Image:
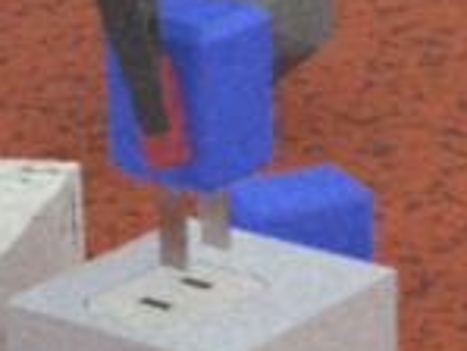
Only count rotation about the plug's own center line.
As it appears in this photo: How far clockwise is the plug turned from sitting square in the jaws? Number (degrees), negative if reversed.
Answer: 27
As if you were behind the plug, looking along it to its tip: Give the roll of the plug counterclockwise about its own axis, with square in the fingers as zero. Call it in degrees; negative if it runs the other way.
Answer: -27
